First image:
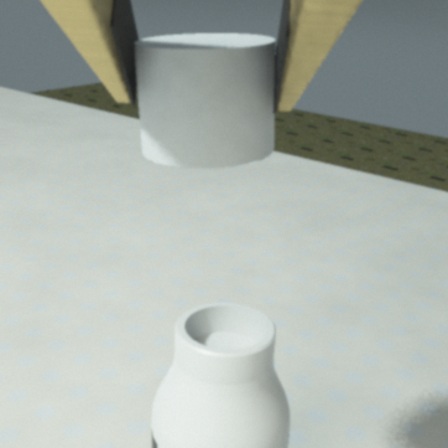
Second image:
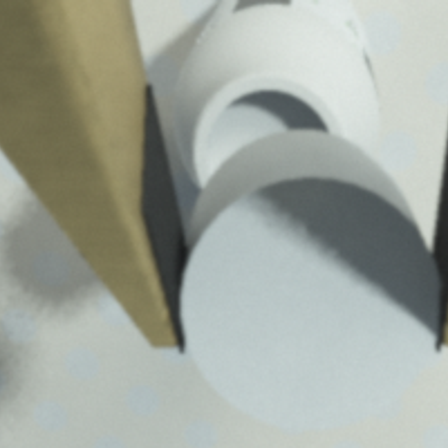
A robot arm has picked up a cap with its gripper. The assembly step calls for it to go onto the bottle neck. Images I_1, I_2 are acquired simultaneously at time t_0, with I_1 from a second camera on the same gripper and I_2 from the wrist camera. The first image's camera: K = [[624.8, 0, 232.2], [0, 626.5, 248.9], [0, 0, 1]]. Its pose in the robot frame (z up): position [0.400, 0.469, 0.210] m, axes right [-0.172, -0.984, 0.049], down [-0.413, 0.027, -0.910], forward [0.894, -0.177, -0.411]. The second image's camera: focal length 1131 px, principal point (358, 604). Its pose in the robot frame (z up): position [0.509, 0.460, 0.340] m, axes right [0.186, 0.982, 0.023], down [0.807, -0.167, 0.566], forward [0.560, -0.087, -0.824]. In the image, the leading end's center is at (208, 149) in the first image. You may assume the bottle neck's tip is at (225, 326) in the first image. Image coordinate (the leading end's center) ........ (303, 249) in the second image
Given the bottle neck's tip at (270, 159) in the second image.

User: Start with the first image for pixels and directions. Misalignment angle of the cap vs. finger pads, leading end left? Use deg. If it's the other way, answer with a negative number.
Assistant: -4
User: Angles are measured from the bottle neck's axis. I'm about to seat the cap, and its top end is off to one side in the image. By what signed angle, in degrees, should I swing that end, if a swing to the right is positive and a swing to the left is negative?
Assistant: 4°
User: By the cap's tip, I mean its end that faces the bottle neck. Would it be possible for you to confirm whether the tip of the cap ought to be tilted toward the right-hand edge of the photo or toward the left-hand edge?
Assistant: It ought to be tilted toward the left-hand edge.
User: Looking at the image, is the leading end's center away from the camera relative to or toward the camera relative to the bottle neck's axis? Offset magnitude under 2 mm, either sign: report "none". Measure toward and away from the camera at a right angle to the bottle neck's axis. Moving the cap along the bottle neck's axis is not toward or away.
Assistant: none
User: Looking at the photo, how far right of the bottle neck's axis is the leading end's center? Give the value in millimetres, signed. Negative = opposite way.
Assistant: -7
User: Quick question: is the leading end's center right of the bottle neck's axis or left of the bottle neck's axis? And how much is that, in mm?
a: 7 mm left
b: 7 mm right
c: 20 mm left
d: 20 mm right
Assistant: a
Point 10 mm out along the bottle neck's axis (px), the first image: (227, 297)
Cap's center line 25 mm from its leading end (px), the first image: (205, 52)
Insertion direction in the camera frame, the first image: [-0.05, 0.91, 0.41]
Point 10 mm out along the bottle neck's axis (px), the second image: (268, 172)
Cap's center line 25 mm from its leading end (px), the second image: (311, 305)
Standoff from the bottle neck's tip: 54 mm
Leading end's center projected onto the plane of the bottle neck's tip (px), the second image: (307, 164)
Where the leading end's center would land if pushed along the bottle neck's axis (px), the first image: (202, 323)
